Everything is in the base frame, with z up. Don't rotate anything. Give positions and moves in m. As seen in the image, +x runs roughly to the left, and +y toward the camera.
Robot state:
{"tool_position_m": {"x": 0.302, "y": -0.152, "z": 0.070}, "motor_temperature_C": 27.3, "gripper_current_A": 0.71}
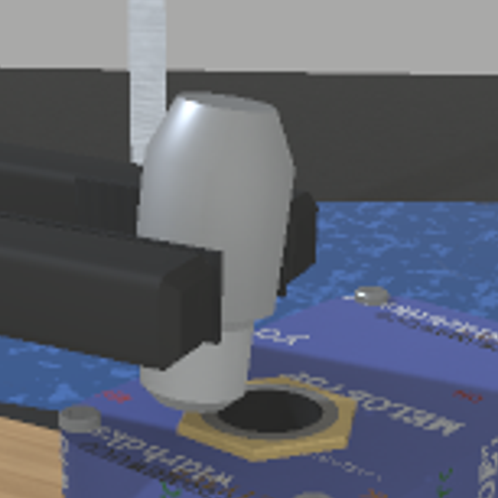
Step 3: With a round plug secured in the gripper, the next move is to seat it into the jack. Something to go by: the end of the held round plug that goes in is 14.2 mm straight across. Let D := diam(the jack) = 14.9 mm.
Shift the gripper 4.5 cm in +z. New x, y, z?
{"x": 0.302, "y": -0.152, "z": 0.115}
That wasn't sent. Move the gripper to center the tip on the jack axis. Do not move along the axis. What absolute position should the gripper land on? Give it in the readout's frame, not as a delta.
{"x": 0.291, "y": -0.154, "z": 0.070}
